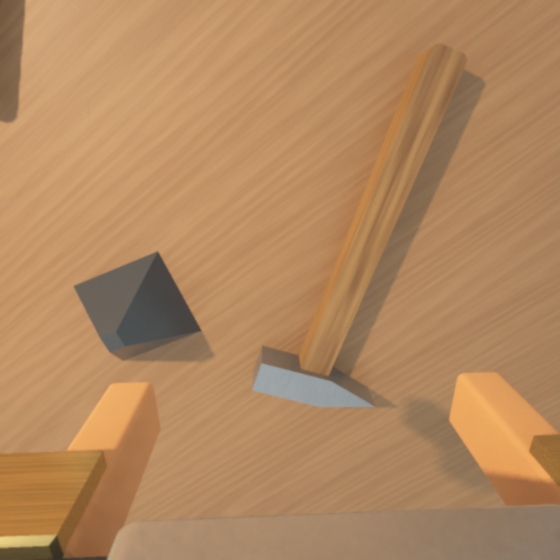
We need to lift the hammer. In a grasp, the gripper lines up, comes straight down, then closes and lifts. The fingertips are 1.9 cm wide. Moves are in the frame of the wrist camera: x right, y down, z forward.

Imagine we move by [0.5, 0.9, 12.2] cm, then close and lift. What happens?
It's held firmly, and lifts cleanly.

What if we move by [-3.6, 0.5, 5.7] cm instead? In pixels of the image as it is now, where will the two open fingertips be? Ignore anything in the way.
[124, 371] and [315, 366]

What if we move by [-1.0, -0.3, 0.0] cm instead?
[125, 395] and [418, 386]
